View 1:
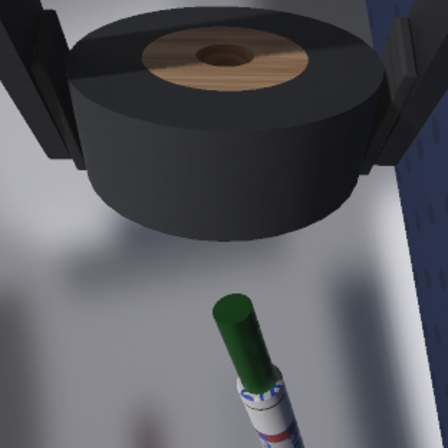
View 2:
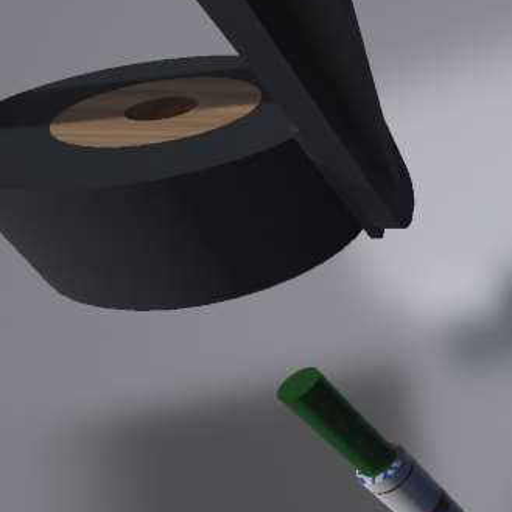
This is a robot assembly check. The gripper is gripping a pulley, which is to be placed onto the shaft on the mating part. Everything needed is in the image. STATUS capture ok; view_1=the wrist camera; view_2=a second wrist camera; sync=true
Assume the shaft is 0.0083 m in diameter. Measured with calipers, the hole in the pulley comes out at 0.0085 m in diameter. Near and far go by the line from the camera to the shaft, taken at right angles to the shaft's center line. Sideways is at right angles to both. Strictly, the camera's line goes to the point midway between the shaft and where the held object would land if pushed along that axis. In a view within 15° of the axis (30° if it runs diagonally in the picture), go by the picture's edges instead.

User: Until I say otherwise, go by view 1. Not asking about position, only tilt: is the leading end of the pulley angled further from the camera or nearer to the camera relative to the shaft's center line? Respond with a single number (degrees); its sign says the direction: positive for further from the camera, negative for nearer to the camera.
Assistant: 3

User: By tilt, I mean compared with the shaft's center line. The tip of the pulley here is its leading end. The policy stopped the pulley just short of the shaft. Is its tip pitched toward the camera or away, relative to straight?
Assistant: Its tip is pitched away from the camera.

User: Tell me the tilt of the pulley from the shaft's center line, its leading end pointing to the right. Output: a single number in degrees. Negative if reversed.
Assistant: -15

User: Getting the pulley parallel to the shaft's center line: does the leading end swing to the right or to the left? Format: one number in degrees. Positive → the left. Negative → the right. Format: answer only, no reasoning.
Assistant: -15

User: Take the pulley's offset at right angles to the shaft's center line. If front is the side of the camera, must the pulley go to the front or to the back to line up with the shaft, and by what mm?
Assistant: To the front, 6.8 mm.

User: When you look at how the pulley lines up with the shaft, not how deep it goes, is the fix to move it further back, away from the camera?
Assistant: No
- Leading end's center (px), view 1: (223, 159)
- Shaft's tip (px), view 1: (232, 308)
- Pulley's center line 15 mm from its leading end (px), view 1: (224, 68)
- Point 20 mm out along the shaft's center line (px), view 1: (203, 233)
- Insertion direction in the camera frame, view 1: [0.25, 0.67, 0.70]
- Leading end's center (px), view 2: (227, 221)
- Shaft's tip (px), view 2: (298, 383)
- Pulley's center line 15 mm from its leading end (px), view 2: (170, 122)
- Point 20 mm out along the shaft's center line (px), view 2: (212, 301)
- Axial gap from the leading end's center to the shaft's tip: 28.3 mm
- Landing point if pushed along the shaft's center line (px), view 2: (340, 347)
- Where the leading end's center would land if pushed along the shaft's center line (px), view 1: (258, 275)

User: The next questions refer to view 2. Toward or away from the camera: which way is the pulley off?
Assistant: Away from the camera

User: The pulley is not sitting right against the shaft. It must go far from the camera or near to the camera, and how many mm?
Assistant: Near to the camera, by 1.5 mm.

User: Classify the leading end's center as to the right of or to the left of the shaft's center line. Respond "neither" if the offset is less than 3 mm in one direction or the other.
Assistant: Right
